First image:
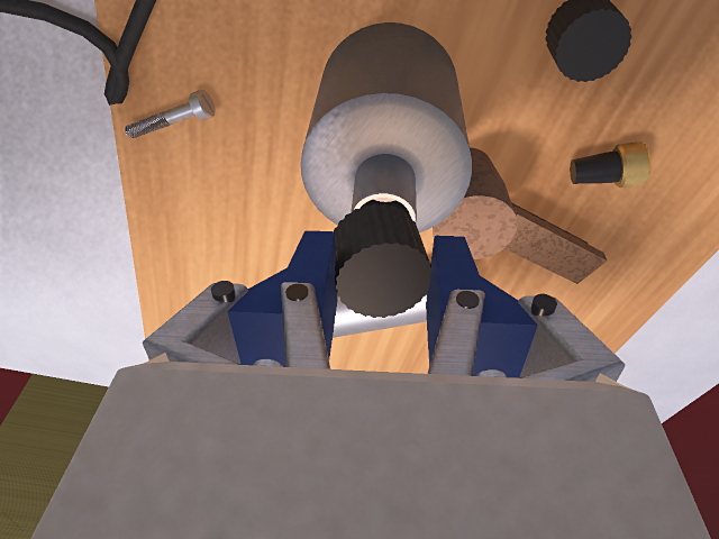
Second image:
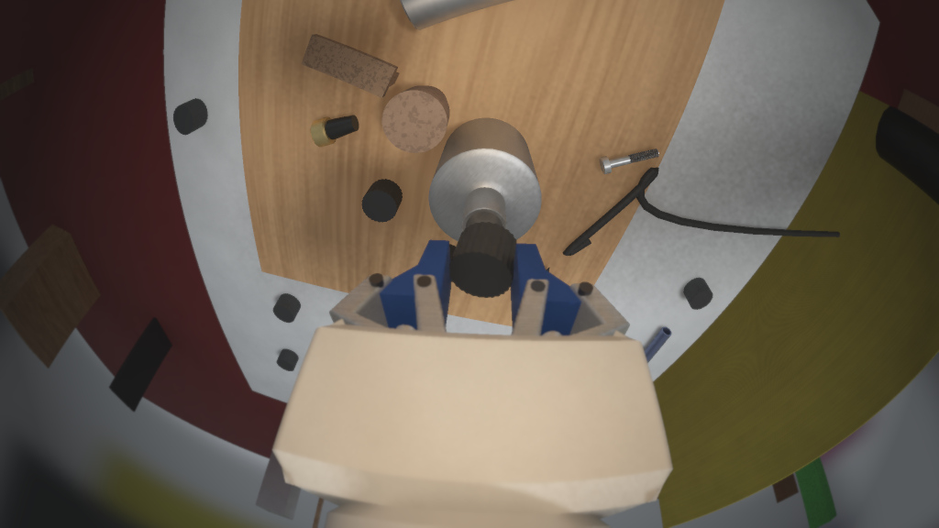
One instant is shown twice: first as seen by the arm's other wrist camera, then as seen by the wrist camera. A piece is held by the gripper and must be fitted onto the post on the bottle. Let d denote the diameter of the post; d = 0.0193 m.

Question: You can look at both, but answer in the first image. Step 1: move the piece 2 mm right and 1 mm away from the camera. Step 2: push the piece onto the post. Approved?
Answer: Not yet. Tilt the piece's rear end 10° left and 6° away from the camera, pivoting on its leading end. Then make that move, and push it straight on.
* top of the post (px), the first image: [383, 219]
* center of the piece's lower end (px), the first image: [375, 241]
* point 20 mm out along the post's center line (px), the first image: [381, 267]
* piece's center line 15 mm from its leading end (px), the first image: [383, 276]
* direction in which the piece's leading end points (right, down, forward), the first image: [-0.12, -0.62, 0.77]
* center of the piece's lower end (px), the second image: [488, 245]
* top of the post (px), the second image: [484, 227]
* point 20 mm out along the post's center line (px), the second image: [483, 256]
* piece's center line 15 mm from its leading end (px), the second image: [481, 272]
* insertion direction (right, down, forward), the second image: [0.05, -0.63, 0.78]
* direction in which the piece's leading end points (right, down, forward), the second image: [0.23, -0.69, 0.69]
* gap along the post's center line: 11 mm
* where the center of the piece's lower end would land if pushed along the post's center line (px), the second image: [488, 230]
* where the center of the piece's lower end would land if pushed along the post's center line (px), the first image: [376, 215]

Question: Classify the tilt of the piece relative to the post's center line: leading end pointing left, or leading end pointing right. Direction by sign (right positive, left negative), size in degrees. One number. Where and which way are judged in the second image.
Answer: 10
